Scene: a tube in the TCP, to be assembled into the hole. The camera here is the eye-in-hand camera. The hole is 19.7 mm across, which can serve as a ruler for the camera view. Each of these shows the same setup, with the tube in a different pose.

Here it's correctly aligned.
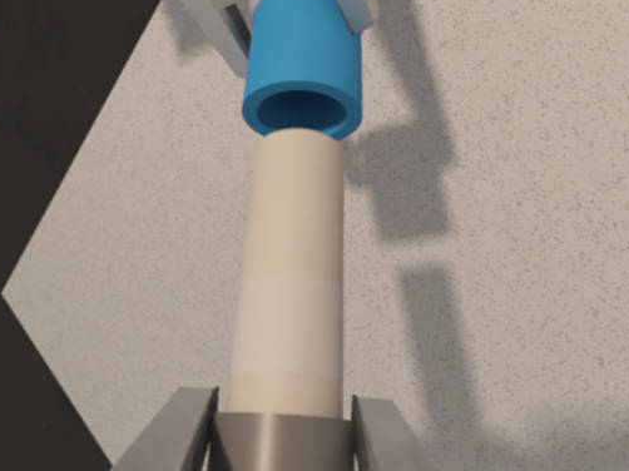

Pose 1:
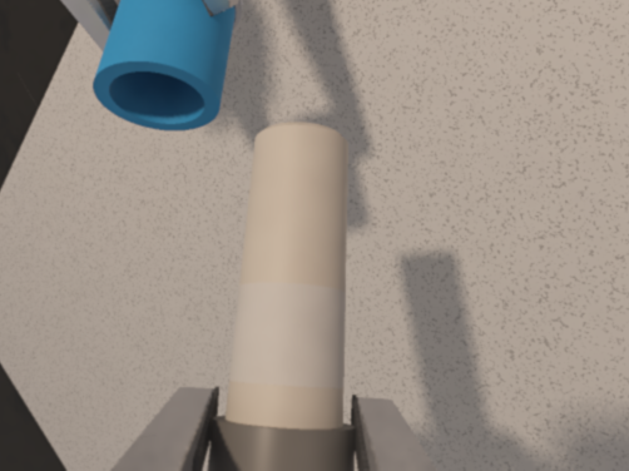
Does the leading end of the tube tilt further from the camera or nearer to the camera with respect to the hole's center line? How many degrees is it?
nearer, 7 deg
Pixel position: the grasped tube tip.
[301, 139]

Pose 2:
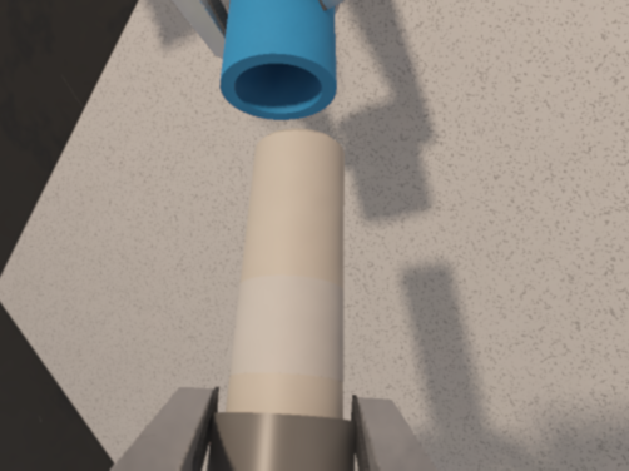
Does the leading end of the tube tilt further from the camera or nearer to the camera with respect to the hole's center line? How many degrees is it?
0 deg
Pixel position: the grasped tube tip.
[300, 148]
